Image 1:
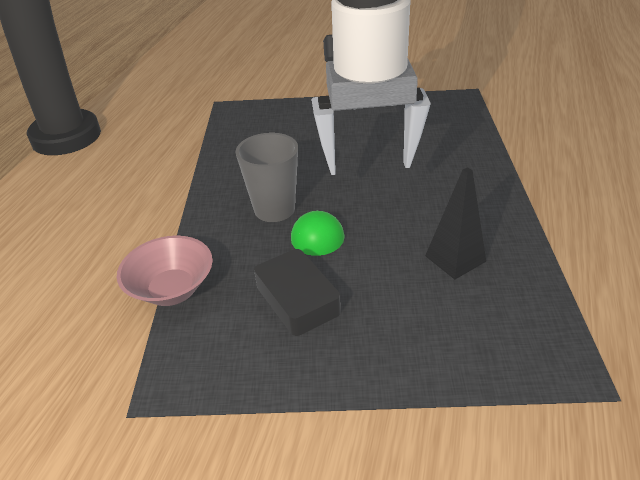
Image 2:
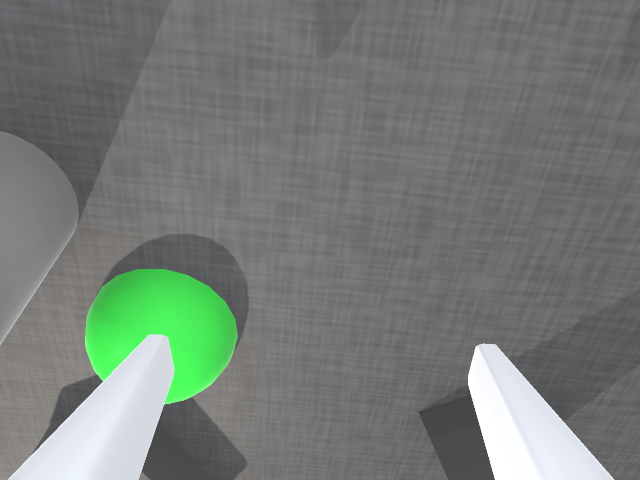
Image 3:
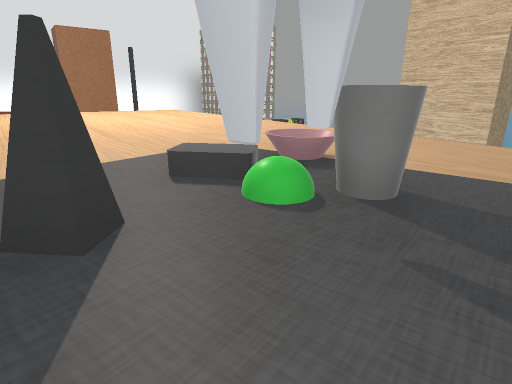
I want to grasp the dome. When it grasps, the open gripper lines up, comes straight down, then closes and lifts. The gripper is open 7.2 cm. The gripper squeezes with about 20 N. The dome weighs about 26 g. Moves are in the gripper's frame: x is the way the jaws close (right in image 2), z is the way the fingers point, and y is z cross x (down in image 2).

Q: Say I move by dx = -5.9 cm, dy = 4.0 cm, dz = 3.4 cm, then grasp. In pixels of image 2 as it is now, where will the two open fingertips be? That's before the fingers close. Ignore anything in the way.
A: [48, 362] and [253, 368]

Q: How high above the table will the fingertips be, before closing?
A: 1.9 cm

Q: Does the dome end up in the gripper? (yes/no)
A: no
